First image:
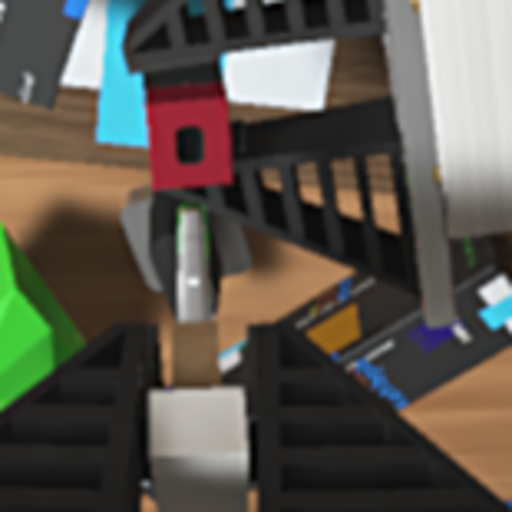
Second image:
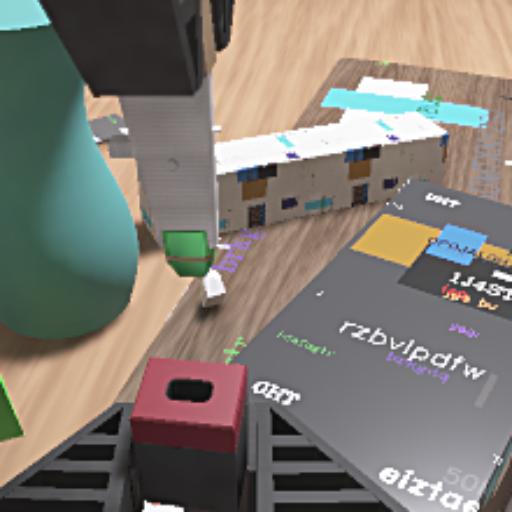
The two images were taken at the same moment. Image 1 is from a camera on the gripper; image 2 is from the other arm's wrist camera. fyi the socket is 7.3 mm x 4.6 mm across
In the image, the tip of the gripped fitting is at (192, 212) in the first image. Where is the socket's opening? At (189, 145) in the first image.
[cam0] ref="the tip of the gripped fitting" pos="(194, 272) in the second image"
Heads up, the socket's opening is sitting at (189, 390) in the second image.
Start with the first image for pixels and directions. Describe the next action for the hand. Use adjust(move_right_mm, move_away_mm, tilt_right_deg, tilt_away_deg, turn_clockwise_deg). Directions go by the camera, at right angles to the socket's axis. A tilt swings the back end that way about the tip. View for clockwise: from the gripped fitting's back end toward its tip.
adjust(1.1, 2.1, 4, -5, -1)
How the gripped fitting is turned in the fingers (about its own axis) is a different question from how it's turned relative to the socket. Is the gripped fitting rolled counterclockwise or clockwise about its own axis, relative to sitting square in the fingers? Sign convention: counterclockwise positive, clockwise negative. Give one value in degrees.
0
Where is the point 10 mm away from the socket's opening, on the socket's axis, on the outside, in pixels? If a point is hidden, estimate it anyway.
(194, 176)
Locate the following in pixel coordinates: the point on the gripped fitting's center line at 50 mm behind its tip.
(200, 467)
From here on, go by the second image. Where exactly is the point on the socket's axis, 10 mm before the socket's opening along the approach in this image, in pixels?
(185, 346)
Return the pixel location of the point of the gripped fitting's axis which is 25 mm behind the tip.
(168, 113)
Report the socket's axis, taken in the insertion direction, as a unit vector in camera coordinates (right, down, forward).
[0.04, 0.75, 0.66]
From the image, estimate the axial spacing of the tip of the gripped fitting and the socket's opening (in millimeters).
24.1 mm
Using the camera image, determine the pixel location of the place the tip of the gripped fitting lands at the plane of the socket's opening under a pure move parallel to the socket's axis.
(203, 386)
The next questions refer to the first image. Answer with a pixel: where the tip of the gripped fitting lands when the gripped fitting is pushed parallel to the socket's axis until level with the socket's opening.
(182, 135)
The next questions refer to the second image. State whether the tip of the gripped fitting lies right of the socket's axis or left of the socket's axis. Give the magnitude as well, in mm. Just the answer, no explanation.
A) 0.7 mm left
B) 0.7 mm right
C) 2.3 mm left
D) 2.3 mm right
D
